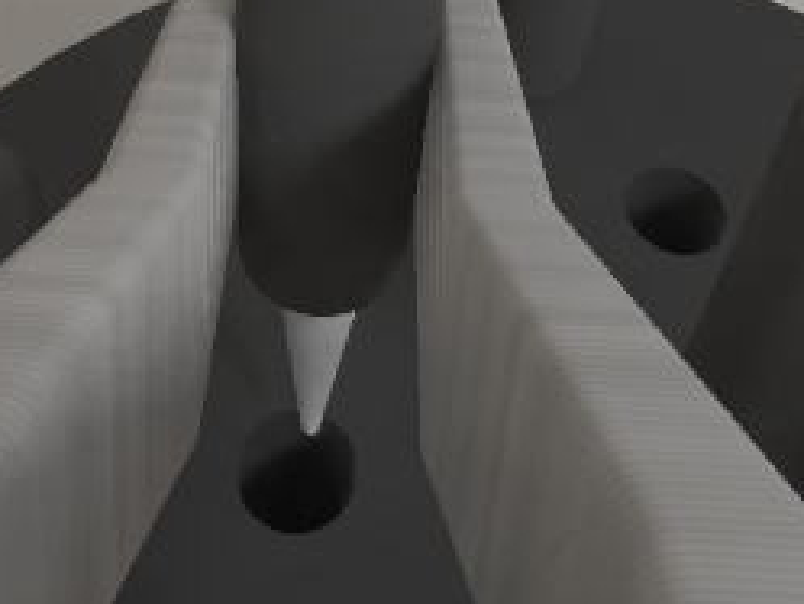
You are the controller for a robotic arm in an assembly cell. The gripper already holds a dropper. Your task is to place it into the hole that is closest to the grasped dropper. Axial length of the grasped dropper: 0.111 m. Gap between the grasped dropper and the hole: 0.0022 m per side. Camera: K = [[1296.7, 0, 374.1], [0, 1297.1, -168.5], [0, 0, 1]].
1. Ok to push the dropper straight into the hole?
Yes. It's lined up and straight, so guide it straight in.
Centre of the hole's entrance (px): (296, 469)
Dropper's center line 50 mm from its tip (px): (329, 147)
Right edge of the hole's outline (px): (357, 472)
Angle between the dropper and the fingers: 73°
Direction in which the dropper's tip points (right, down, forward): [-0.06, 0.76, 0.65]
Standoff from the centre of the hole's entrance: 0.0086 m
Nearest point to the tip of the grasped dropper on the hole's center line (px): (298, 434)
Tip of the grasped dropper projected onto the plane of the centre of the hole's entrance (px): (308, 461)
